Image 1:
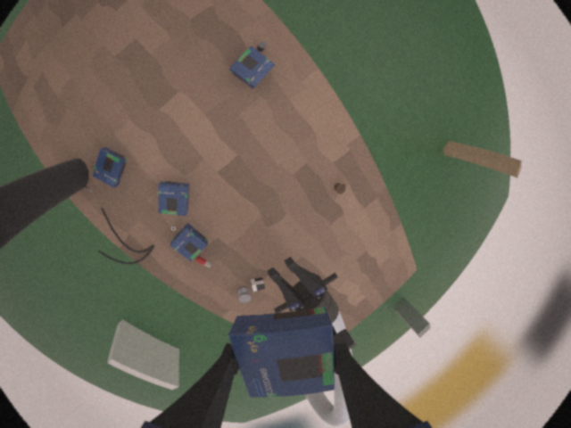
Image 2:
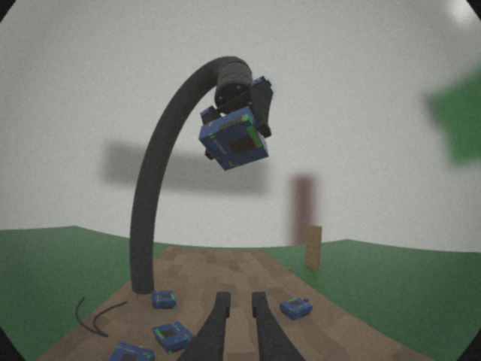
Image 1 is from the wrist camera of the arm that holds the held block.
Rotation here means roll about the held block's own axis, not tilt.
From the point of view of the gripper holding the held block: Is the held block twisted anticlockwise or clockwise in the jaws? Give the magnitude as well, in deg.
7.5 degrees anticlockwise
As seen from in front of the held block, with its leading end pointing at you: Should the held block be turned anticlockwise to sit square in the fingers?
Yes
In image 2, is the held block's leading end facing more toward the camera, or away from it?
Toward
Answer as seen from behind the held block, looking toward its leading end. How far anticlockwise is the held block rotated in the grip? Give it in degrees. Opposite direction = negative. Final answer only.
7.5
